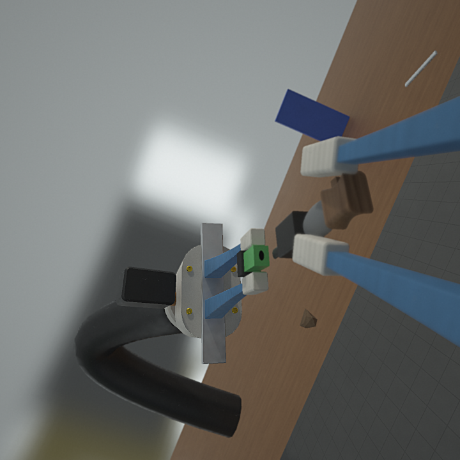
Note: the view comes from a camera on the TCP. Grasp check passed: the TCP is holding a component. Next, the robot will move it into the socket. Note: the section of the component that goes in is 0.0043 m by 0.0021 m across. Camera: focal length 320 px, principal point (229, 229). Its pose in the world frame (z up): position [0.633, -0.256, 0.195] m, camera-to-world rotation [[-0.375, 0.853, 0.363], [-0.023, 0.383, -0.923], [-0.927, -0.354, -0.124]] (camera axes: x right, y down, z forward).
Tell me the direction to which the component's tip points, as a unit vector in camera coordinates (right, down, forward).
[-0.25, 0.36, 0.90]
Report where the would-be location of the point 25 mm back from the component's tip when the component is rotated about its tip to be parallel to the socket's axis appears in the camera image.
(301, 237)
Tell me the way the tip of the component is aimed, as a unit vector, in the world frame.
[0.73, -0.69, 0.00]
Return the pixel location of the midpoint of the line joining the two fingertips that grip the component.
(308, 205)
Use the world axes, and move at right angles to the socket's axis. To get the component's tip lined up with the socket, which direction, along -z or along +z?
+z
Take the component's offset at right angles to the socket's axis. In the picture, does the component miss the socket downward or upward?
It misses downward in the picture.
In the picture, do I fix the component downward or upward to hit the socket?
Fix it upward in the picture.
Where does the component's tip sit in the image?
(274, 254)
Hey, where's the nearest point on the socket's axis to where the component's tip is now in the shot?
(273, 247)
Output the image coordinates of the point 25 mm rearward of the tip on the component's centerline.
(302, 233)
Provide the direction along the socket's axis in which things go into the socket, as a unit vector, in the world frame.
[0.68, -0.74, 0.00]
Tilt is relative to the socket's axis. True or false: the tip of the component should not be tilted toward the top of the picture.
False
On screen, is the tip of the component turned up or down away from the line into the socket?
down
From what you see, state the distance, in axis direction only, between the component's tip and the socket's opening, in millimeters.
15 mm
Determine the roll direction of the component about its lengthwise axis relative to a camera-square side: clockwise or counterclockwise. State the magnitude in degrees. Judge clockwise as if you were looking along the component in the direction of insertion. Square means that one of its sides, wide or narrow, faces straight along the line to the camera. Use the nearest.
Clockwise, 35 degrees
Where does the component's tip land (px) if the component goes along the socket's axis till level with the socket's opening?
(262, 261)
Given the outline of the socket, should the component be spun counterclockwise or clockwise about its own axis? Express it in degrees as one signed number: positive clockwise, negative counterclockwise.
0
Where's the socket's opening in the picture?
(261, 255)
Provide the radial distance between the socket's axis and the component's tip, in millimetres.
3 mm
